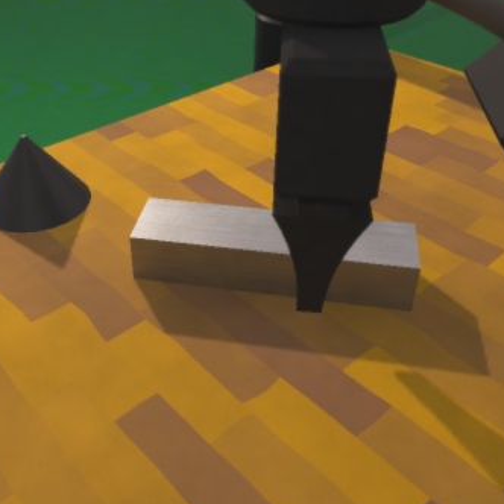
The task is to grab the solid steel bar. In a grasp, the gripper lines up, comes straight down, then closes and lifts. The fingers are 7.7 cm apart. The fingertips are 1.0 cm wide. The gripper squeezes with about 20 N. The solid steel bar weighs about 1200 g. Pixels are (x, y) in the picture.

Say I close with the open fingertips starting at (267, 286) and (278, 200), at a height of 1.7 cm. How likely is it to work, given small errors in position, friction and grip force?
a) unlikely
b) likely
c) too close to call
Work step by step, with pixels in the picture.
Way in: clear.
The fingers overlap it by 1.1 cm from their tips.
Width at the pads: 3.7 cm
Once gripped, the pads press on it head-on.
Weight: about 1200 g
Center of mass: (272, 251), 0.0 cm horizontally from the middle of where it's gripped
The pads can hold that.
Answer: b
